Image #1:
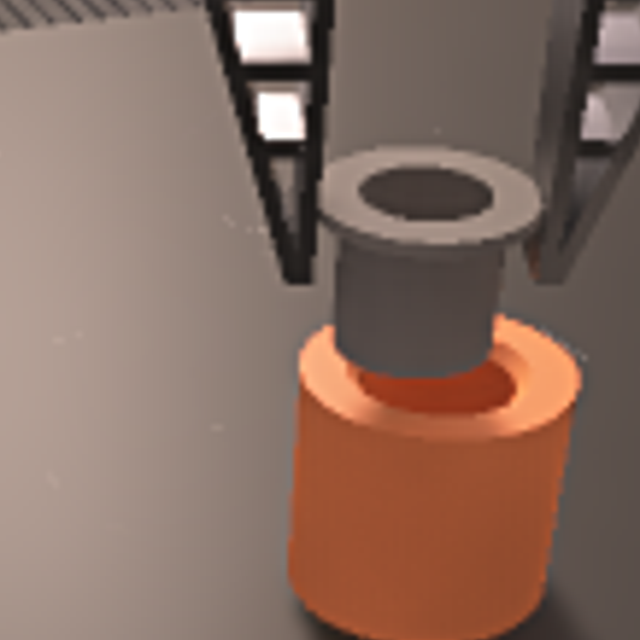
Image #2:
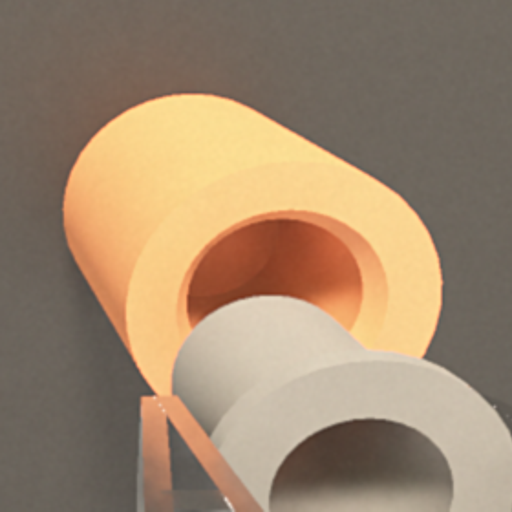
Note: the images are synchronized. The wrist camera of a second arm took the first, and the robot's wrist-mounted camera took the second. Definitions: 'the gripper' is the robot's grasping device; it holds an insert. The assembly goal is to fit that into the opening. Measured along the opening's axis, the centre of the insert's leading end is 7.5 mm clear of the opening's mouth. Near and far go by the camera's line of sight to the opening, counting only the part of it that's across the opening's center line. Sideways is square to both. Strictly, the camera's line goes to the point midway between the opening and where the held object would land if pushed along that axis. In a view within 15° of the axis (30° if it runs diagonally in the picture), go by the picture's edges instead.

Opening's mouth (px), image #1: (438, 369)
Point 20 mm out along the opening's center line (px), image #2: (373, 396)
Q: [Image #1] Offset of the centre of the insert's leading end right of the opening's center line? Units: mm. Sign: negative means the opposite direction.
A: -4.2
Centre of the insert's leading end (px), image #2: (263, 378)
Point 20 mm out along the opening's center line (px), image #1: (454, 234)
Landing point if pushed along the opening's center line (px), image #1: (406, 389)
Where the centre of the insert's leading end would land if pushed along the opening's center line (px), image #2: (236, 346)
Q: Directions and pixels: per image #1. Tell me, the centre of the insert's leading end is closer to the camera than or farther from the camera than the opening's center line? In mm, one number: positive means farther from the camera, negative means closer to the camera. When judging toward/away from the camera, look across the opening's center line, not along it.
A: -6.6
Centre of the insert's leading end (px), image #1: (411, 340)
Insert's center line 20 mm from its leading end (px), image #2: (356, 492)
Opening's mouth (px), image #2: (281, 306)
